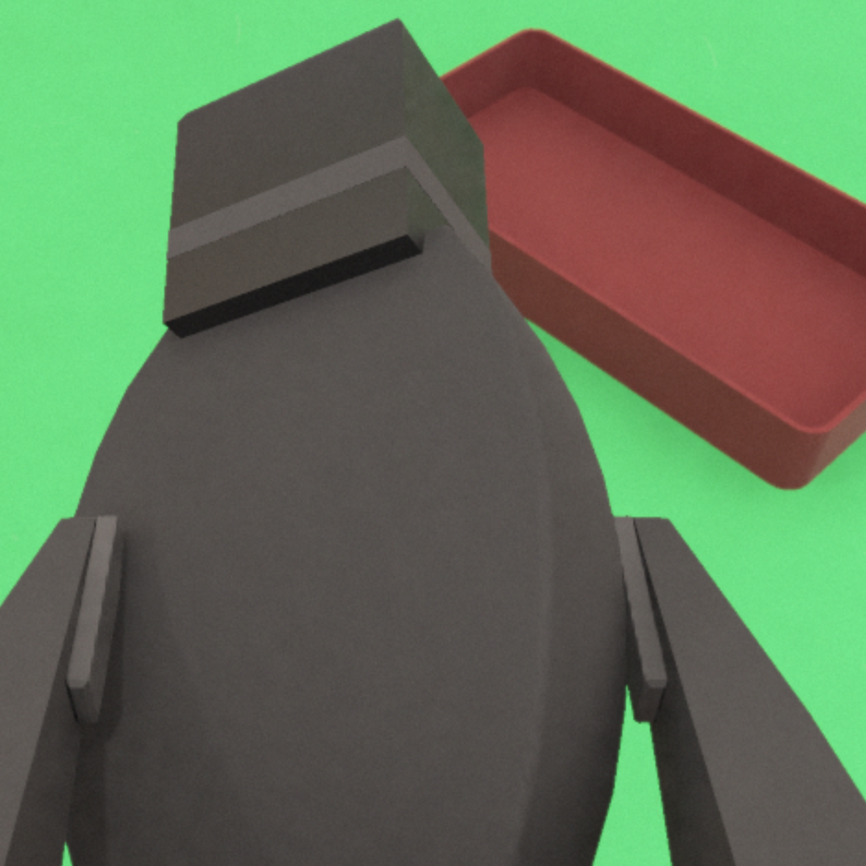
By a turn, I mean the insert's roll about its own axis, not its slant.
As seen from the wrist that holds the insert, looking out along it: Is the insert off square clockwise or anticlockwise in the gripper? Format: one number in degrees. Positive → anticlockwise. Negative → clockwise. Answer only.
30
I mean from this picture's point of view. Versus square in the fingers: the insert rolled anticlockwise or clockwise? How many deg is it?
30° anticlockwise
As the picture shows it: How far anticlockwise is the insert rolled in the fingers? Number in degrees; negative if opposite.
30
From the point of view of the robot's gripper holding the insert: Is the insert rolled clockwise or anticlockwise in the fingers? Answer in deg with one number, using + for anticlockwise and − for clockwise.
30
